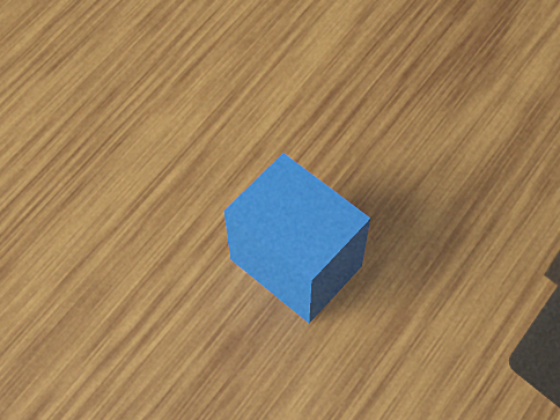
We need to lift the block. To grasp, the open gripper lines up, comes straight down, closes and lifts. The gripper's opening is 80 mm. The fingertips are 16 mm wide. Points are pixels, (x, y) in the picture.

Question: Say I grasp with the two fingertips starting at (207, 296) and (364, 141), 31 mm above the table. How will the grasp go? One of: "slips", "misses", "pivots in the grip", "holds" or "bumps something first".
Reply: holds
